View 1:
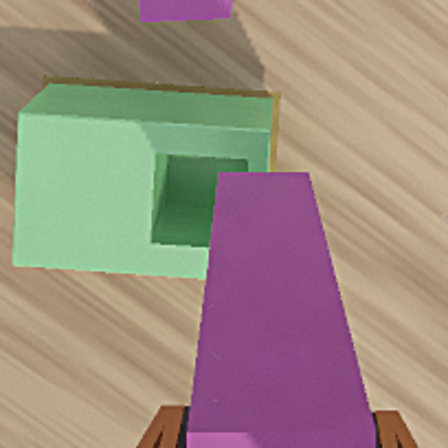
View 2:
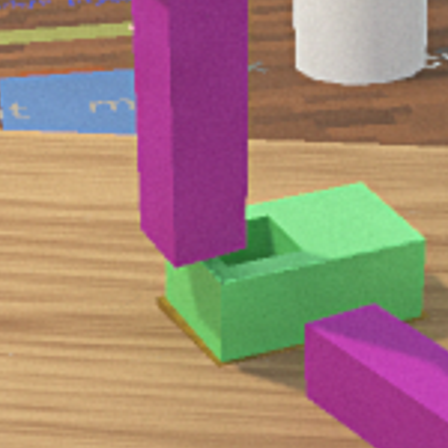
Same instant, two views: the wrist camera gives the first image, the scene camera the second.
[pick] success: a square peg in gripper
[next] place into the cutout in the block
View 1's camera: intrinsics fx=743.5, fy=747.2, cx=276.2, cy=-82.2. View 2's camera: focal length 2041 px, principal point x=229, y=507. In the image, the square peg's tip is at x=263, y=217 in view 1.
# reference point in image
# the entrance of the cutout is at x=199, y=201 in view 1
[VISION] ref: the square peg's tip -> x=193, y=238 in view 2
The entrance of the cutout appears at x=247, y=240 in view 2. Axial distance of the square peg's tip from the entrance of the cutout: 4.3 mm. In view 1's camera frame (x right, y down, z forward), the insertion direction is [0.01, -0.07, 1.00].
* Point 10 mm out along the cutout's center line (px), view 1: x=194, y=218
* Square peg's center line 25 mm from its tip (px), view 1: x=265, y=255
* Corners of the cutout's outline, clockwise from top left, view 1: x=155, y=153, x=248, y=159, x=242, y=250, x=150, y=243
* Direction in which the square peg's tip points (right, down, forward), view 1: [-0.04, 0.02, 1.00]
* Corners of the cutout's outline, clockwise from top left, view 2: x=193, y=230, x=267, y=215, x=303, y=250, x=227, y=266
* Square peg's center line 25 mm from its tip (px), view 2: x=192, y=171
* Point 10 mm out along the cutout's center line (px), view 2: x=248, y=212
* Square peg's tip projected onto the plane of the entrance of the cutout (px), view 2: x=193, y=250
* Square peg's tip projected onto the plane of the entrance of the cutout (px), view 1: x=263, y=210

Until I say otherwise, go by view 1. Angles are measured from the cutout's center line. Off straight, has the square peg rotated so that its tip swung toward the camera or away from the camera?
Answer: Away from the camera

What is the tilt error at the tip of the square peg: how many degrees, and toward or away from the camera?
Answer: 6° away from the camera

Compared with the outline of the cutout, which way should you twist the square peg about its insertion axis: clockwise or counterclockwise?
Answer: Twist it clockwise.

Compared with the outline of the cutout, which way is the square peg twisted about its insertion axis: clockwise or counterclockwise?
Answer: It's twisted counterclockwise.

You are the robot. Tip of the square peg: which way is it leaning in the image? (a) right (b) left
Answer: b

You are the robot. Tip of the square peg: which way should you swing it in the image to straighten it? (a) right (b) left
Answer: a
